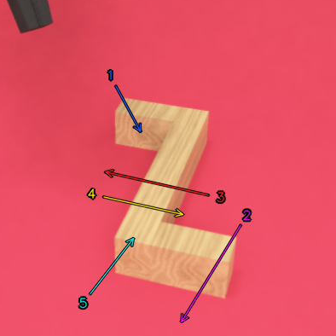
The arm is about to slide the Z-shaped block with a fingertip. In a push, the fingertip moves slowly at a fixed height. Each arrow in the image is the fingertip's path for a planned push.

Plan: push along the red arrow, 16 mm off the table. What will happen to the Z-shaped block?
It slides, and turns clockwise by about 35° (seen from above).
